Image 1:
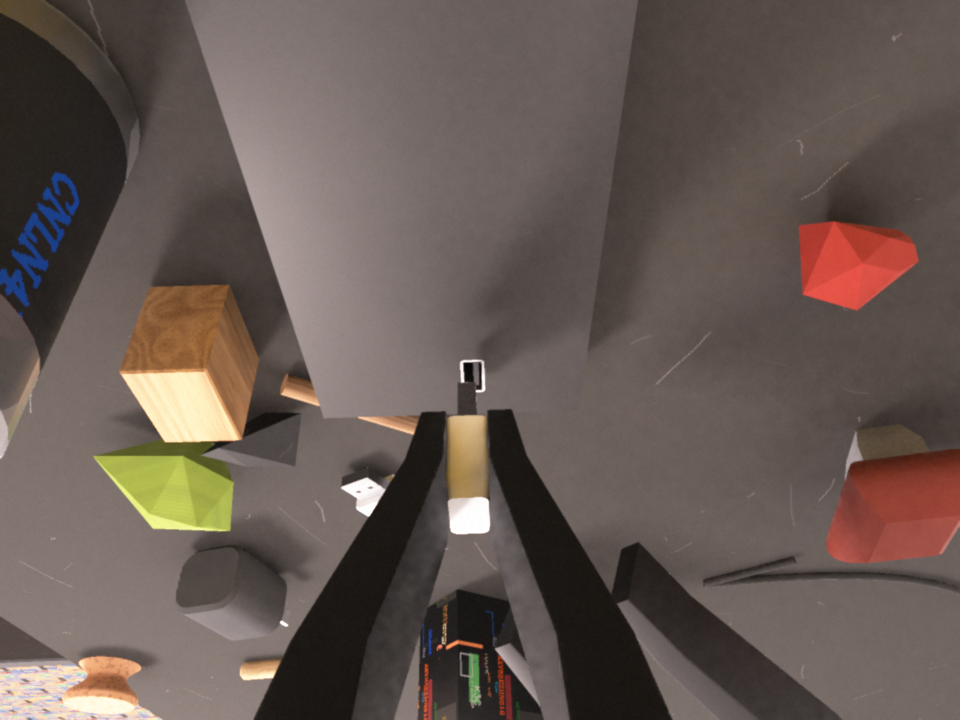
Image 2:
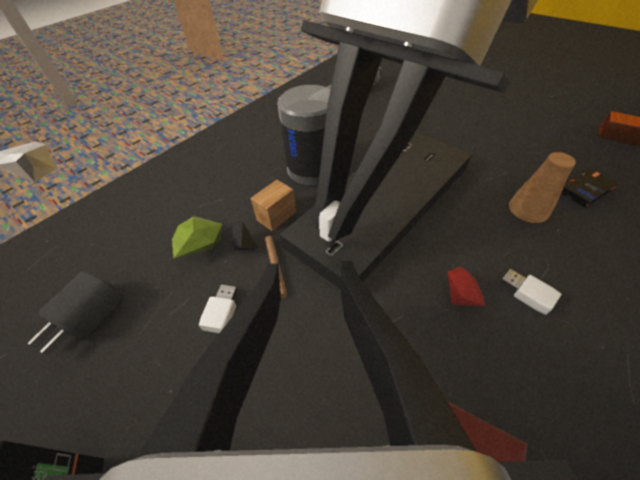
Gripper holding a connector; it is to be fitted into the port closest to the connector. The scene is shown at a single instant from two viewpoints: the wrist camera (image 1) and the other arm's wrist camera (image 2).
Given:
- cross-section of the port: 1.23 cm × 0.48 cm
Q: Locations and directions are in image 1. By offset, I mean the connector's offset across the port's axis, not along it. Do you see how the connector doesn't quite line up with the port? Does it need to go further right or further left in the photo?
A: It needs to go further right.
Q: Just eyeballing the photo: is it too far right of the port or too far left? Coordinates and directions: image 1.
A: It's too far left.
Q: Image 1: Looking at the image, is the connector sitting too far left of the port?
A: Yes
